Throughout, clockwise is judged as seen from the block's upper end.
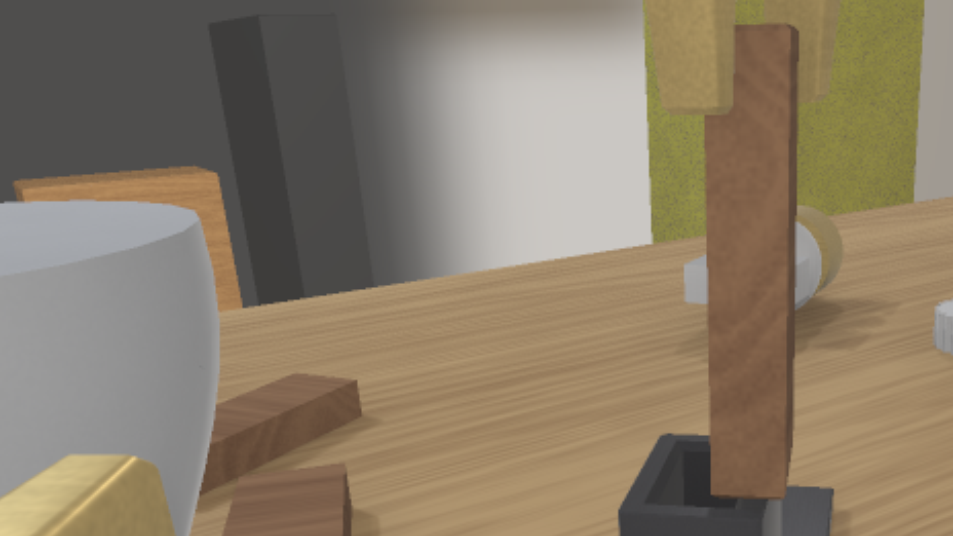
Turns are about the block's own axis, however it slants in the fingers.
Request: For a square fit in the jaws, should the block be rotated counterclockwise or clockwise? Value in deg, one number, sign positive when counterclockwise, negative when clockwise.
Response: -23
